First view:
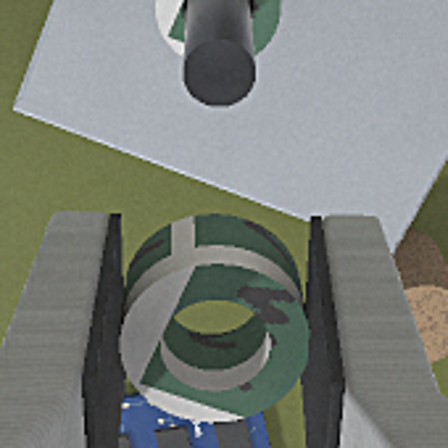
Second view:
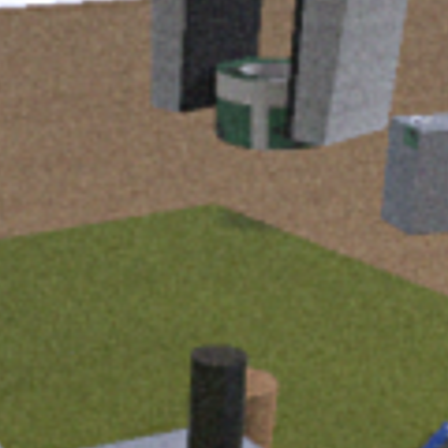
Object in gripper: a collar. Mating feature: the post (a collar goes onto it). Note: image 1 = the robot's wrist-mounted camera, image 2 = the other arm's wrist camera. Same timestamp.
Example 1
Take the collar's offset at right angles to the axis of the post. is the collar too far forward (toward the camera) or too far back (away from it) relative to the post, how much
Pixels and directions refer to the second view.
too far back, 9.4 mm

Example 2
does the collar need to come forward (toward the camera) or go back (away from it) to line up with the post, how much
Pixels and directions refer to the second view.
forward, 9.4 mm

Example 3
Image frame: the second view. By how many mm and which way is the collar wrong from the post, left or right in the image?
7.4 mm right
